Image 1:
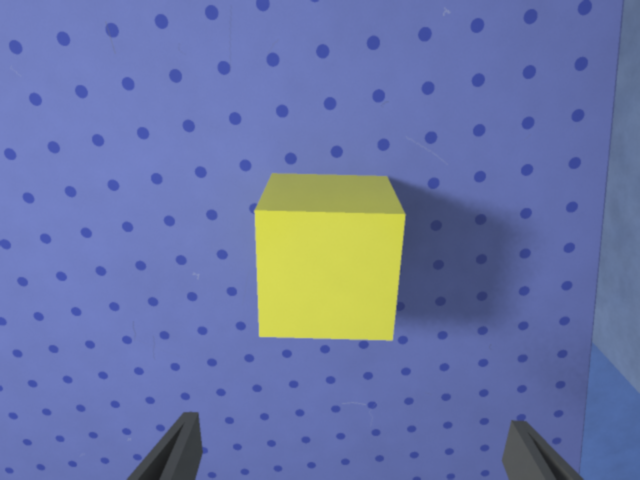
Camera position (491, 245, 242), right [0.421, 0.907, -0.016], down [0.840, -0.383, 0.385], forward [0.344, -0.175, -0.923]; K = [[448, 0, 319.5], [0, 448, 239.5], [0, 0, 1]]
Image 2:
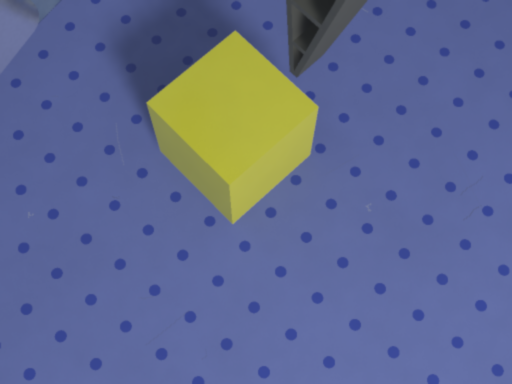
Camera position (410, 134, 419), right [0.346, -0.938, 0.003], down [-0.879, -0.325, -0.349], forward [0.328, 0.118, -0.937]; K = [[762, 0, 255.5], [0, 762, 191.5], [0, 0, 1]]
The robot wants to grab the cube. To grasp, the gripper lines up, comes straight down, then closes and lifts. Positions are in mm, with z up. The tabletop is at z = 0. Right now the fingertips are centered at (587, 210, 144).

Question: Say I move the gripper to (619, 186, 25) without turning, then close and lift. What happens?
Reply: The fingers miss it, and close on air.

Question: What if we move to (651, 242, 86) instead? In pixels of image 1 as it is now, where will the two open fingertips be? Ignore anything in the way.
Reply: (372, 408) and (570, 413)
